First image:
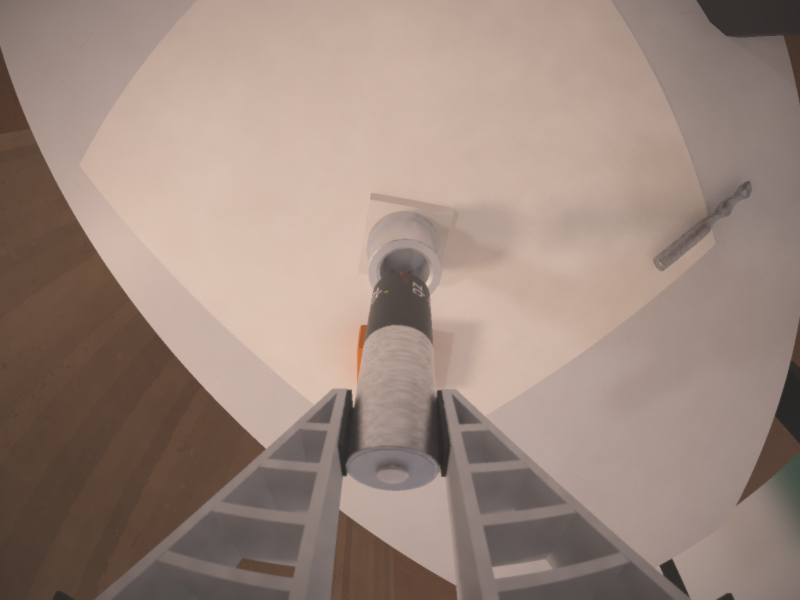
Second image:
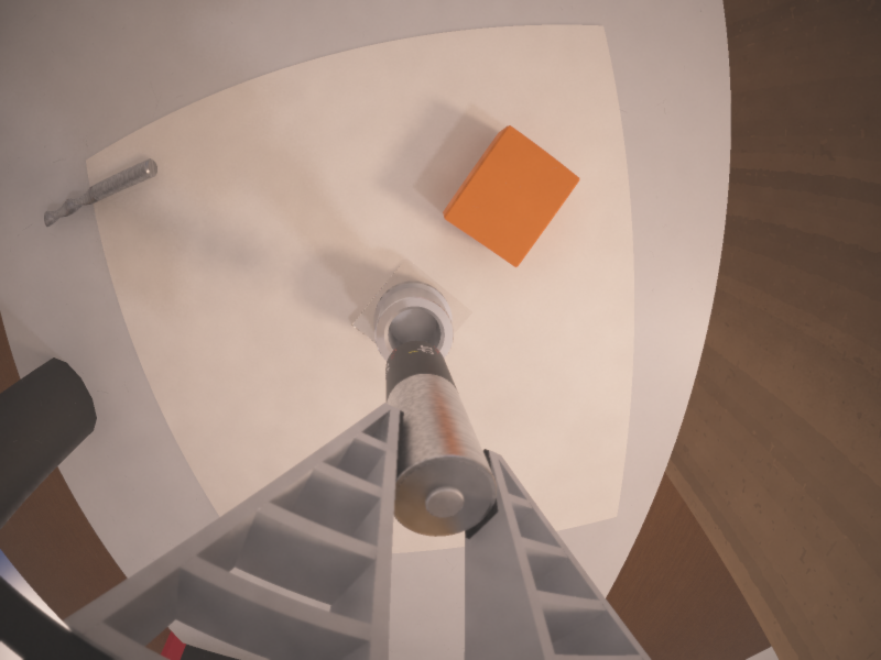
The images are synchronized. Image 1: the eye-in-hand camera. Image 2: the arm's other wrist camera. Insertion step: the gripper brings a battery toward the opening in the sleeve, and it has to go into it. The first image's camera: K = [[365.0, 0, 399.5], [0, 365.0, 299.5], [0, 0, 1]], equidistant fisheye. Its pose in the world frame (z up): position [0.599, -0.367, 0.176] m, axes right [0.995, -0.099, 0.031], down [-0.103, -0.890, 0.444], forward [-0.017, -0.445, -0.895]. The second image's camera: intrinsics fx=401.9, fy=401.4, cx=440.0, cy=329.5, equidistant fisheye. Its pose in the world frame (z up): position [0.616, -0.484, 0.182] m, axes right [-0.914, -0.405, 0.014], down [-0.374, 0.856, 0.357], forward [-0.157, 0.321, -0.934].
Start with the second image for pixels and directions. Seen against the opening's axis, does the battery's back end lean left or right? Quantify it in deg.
Right, 2°
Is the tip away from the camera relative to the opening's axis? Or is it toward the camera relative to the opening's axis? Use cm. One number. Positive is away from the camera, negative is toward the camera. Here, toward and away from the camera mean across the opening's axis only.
0.45
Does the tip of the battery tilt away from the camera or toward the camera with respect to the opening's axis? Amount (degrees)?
0°
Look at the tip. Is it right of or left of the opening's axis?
Left
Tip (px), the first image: (401,296)
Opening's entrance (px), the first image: (404,273)
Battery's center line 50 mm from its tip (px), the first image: (395,404)
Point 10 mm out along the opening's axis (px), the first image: (405,285)
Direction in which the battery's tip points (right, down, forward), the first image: [0.03, -0.56, 0.83]
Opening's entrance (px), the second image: (414,335)
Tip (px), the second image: (415,369)
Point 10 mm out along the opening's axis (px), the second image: (415,343)
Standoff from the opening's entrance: 2.52 cm
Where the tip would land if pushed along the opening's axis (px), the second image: (413,346)
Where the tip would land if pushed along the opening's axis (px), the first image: (400,264)
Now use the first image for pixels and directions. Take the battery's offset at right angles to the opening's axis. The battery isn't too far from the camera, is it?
No, it isn't.
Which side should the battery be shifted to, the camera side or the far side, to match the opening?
The far side, 4.3 mm.
